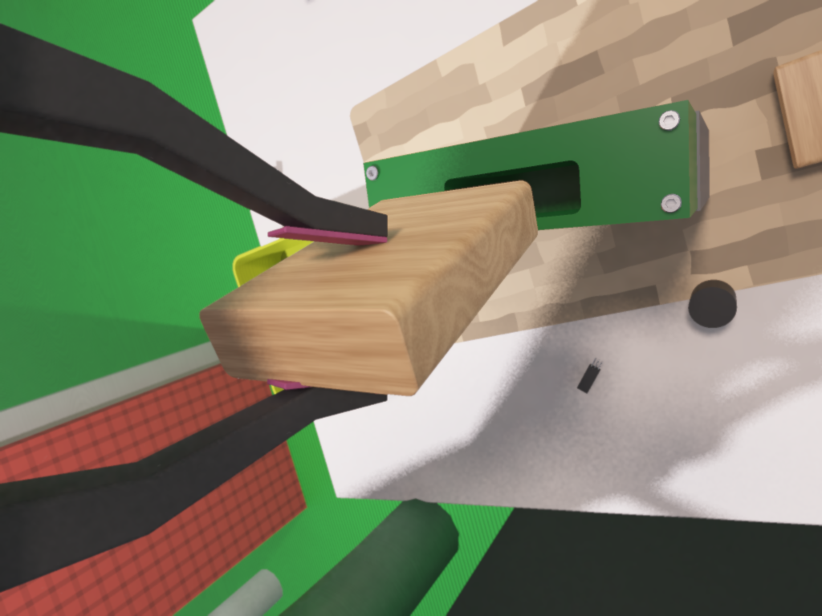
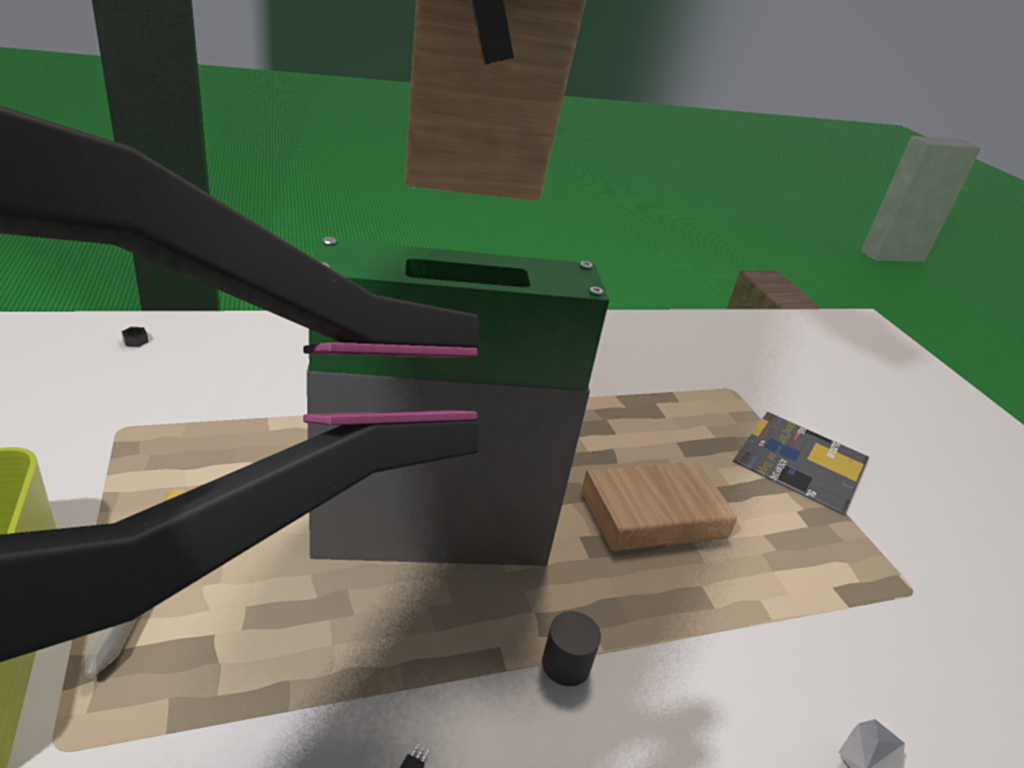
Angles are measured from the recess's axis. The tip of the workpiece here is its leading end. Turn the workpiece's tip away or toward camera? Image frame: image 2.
toward
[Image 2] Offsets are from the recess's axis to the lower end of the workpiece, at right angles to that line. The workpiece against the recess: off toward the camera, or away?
toward the camera
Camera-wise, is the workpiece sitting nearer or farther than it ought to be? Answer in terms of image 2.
nearer
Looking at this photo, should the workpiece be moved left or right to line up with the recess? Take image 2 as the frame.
It should be moved right.
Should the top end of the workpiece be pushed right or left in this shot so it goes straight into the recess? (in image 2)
Left.
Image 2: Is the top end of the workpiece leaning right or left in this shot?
Right.
